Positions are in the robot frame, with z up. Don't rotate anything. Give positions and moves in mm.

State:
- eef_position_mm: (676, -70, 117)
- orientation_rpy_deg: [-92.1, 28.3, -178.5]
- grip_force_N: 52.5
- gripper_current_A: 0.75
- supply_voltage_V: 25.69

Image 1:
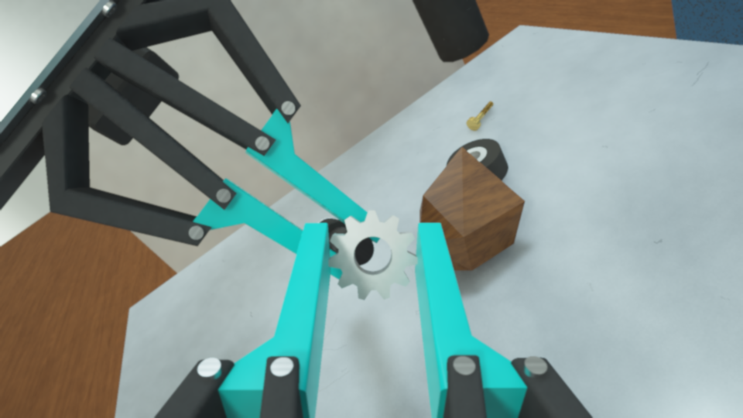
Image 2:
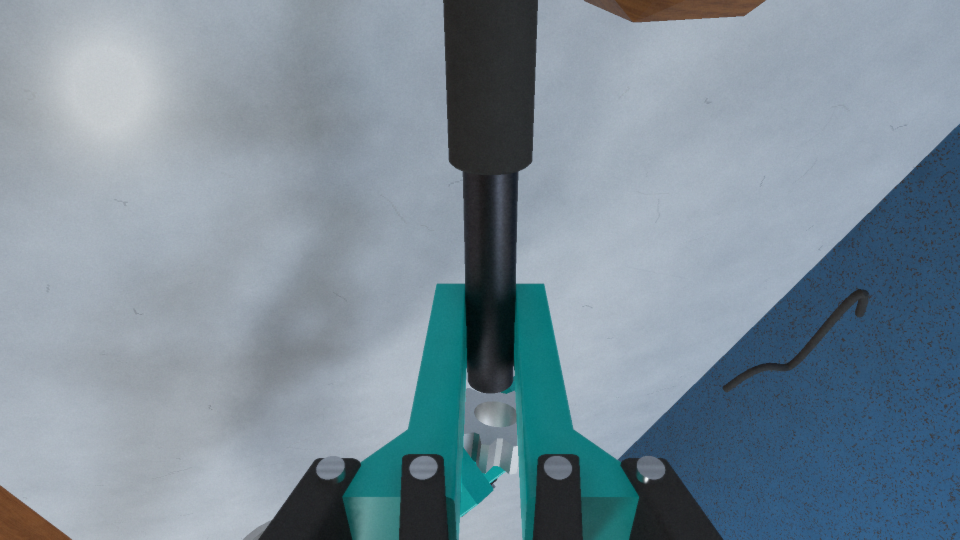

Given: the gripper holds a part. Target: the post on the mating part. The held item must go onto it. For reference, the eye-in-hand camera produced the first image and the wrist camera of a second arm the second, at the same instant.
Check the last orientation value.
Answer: [-92.1, 28.3, -178.5]
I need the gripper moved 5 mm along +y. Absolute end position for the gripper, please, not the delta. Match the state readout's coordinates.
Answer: (676, -65, 117)
